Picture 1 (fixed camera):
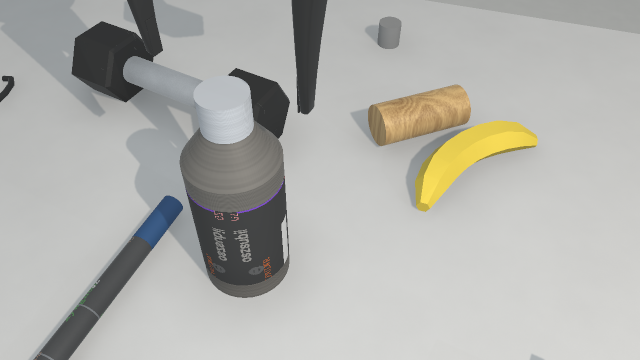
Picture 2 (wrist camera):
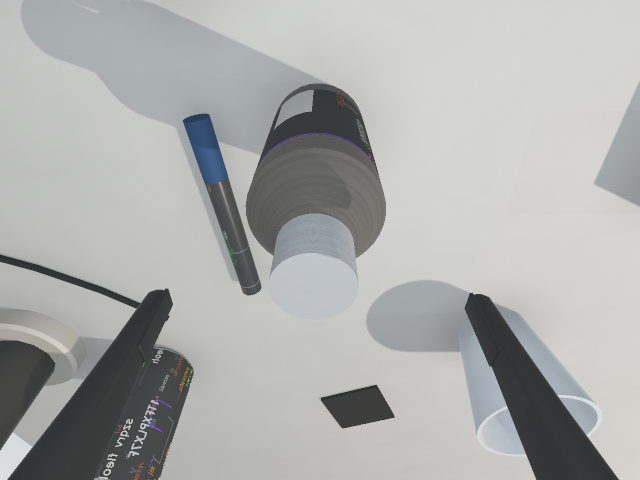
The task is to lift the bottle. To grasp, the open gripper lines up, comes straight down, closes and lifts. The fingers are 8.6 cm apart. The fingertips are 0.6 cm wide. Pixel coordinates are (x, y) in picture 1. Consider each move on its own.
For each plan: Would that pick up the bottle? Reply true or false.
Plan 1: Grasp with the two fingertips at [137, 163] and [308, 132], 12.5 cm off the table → false
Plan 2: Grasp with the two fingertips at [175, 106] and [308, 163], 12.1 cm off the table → true
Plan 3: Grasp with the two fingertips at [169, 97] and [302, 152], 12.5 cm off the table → true
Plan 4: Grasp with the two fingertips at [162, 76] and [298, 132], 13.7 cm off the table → true
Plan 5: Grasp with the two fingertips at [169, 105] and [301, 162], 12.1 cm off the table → true
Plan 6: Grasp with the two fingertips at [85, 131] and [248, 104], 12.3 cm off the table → false
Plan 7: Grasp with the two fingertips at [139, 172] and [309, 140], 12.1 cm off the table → false
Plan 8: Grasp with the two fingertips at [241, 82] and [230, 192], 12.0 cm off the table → true
